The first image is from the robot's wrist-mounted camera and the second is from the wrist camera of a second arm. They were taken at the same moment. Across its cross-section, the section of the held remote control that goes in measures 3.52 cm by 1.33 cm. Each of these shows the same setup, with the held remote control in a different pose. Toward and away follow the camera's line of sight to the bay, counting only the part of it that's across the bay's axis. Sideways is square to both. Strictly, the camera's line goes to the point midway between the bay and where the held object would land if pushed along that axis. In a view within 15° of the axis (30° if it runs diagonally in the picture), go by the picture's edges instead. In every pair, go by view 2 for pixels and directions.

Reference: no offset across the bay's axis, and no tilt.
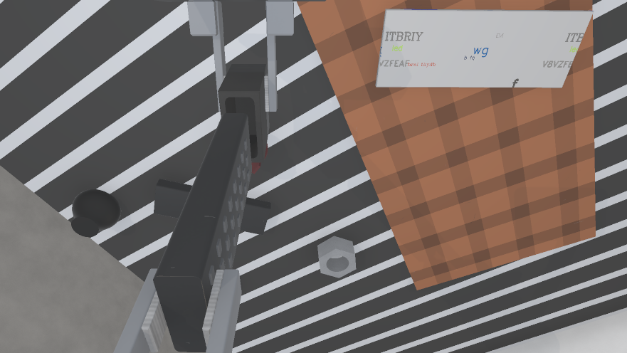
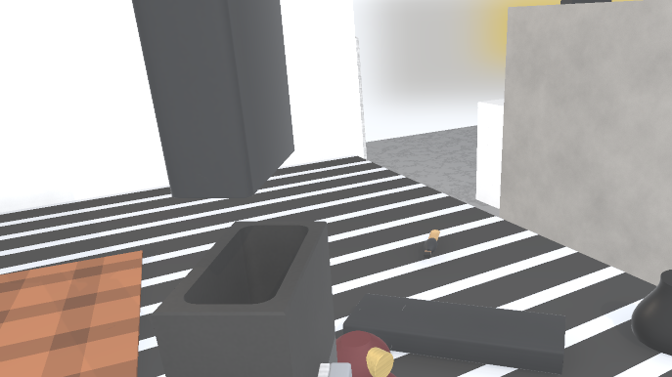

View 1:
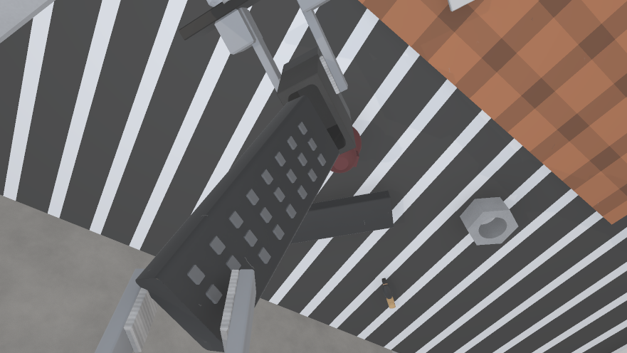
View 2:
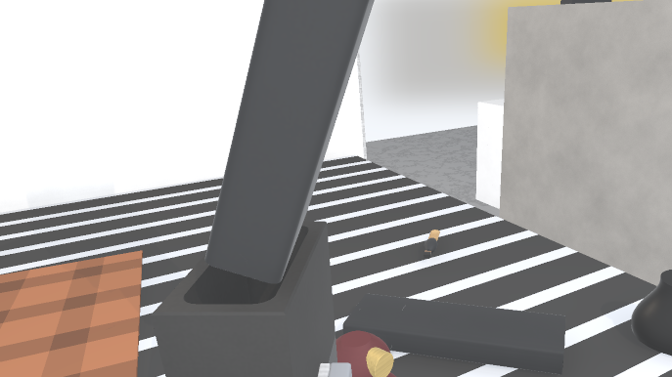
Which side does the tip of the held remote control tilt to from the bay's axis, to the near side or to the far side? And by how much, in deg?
Far side, 9.7°

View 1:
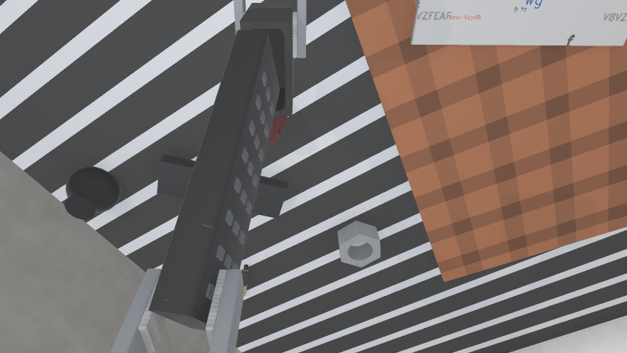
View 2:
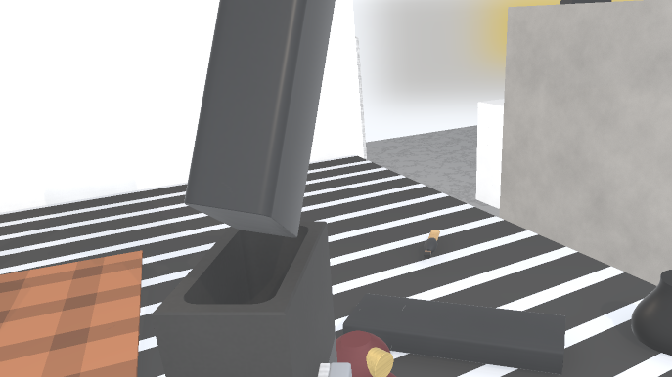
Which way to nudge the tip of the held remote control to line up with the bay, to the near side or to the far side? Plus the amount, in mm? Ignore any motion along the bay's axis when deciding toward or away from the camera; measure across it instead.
Far side, 7.3 mm
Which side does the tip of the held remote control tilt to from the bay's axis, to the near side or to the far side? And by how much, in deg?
Near side, 25.0°

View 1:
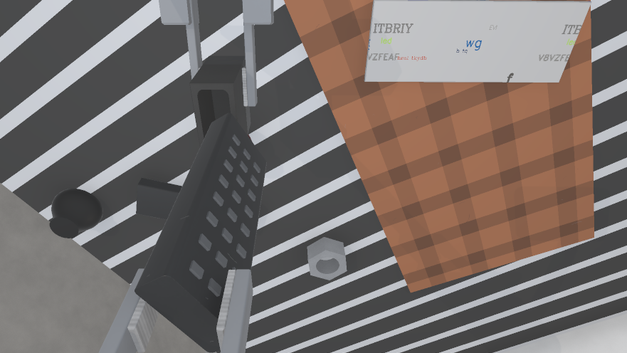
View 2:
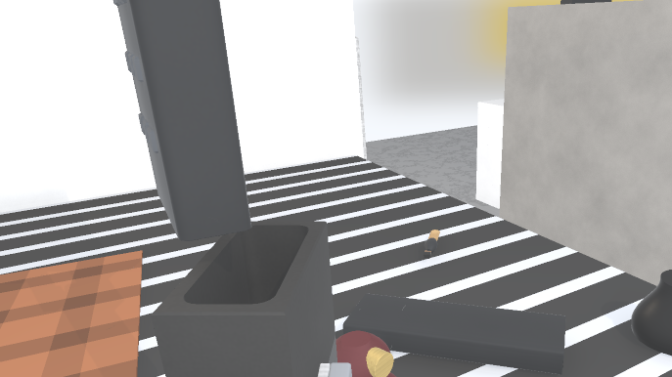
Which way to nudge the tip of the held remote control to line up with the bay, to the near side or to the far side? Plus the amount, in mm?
Near side, 12.0 mm
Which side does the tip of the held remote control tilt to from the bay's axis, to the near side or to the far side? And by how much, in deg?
0.0°

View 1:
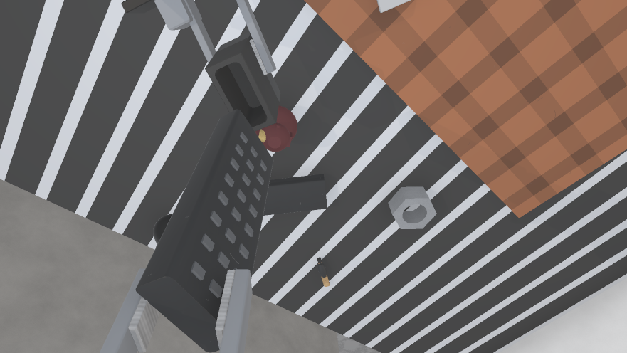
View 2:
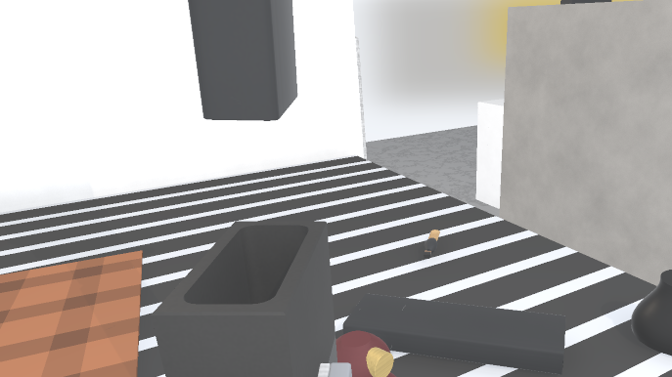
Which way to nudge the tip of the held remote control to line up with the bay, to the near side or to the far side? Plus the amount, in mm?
Near side, 13.7 mm
